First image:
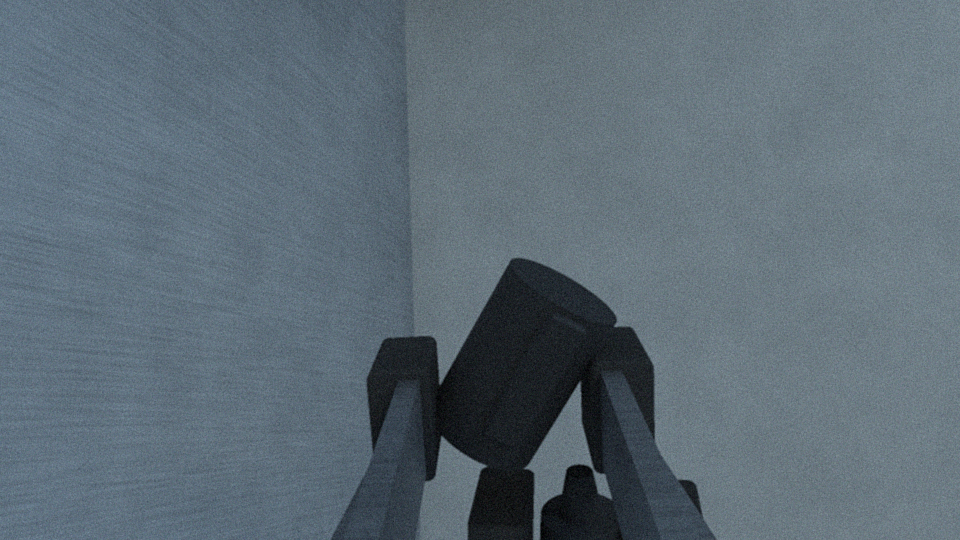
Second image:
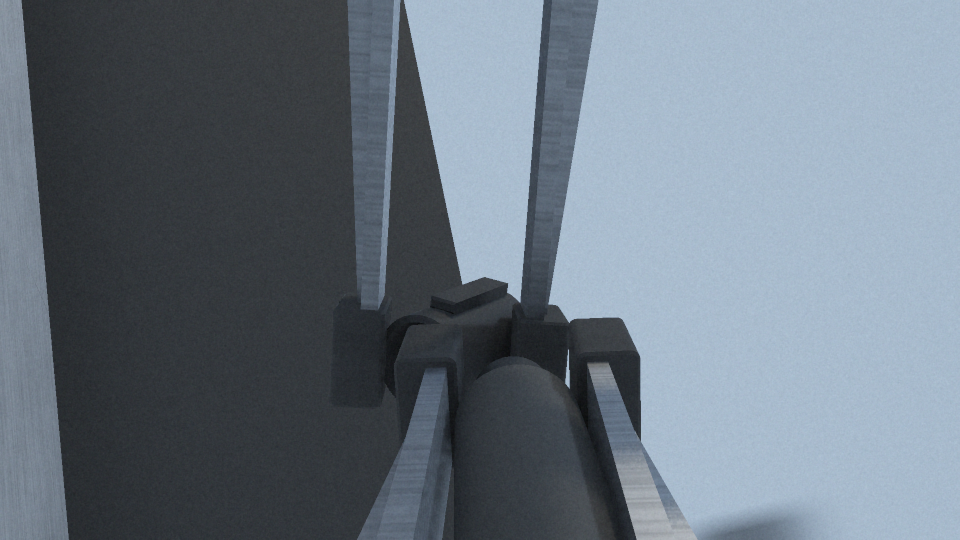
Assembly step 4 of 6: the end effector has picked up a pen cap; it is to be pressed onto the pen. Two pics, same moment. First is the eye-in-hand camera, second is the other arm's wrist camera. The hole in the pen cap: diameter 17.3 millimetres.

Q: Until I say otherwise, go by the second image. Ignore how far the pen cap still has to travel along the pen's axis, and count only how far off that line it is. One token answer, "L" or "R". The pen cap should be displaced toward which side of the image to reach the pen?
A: R

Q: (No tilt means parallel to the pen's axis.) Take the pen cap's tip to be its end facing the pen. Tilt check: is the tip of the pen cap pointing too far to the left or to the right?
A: left

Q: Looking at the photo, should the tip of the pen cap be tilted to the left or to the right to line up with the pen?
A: To the right.

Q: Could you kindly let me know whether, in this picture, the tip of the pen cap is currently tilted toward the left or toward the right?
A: The tip is tilted toward the left.

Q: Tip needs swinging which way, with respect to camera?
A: Away from the camera.

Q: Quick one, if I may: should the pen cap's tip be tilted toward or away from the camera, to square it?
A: Away
